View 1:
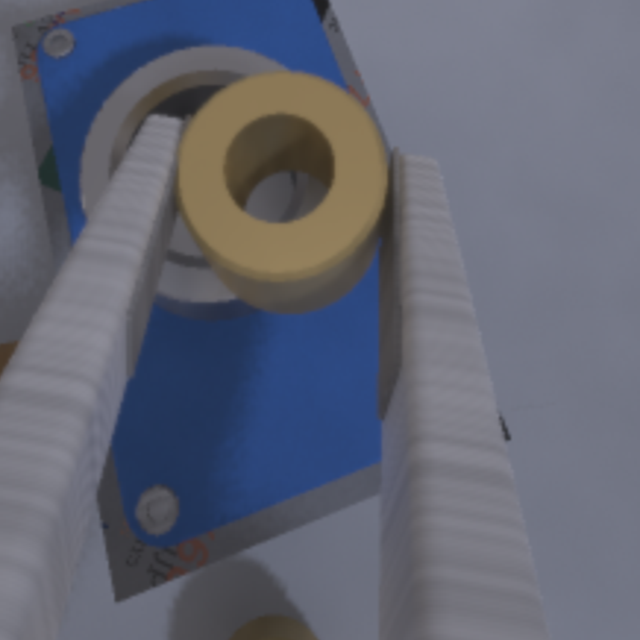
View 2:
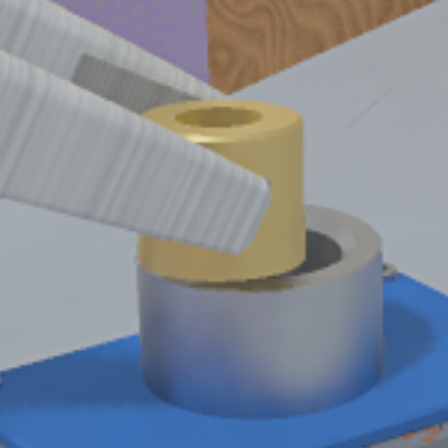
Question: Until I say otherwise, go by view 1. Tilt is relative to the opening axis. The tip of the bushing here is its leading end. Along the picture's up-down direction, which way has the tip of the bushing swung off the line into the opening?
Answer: Downward
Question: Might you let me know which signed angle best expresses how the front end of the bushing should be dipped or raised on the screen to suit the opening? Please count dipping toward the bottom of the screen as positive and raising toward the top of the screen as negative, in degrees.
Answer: -2°
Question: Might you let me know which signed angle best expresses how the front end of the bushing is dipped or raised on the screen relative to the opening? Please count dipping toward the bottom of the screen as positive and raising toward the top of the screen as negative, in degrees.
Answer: +2°
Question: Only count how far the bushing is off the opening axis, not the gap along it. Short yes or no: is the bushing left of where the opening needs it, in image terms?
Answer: No
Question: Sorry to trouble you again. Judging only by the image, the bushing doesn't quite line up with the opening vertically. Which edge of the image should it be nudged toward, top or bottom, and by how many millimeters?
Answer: Top, 9.7 mm
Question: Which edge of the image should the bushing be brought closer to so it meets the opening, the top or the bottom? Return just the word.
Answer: top
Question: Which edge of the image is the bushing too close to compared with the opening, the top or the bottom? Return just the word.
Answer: bottom
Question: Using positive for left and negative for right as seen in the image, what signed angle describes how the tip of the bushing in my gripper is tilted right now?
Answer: -5°
